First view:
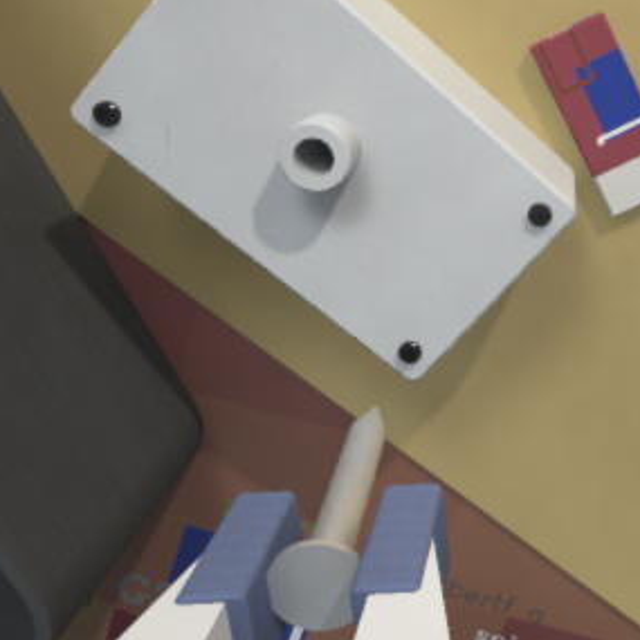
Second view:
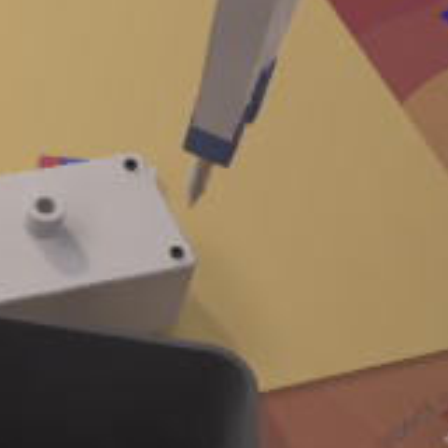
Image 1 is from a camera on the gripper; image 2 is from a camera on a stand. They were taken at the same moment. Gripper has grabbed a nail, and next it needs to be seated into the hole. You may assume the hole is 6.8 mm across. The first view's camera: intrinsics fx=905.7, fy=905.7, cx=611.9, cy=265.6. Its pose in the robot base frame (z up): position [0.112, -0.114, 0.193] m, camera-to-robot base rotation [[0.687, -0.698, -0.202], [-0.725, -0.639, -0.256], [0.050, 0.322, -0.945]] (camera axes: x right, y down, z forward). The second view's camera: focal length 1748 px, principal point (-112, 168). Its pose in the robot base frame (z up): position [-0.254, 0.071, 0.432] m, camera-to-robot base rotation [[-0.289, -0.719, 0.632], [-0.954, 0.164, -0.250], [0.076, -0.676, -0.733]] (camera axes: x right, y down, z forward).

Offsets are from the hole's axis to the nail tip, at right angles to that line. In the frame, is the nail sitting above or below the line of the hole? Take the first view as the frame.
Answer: Below
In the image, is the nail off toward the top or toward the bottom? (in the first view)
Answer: Bottom
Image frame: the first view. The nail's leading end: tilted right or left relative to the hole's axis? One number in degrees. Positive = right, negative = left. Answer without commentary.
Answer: -3
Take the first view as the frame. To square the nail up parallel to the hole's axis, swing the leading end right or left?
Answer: Right
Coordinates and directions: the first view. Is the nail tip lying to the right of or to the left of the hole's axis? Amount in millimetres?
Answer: Right, 9.9 mm
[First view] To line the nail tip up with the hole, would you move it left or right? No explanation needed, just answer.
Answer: Left
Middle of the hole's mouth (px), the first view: (313, 157)
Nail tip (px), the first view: (375, 408)
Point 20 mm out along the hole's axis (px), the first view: (278, 185)
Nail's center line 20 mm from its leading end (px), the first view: (355, 471)
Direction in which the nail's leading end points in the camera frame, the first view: [-0.10, -0.32, 0.94]
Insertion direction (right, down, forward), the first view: [-0.05, -0.32, 0.95]
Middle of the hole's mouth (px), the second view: (46, 206)
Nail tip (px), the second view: (189, 208)
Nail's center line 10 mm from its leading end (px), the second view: (196, 184)
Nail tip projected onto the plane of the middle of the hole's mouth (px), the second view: (179, 240)
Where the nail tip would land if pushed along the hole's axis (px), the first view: (391, 370)
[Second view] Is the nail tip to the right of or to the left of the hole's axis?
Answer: Right
